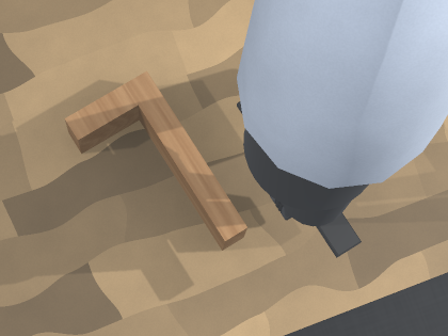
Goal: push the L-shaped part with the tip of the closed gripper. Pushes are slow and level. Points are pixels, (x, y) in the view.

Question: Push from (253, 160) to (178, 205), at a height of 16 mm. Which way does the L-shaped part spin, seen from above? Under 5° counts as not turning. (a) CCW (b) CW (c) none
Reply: b

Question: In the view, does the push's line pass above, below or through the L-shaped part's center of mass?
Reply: Below it

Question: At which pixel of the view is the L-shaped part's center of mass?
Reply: (162, 149)

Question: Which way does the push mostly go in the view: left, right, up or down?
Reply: left
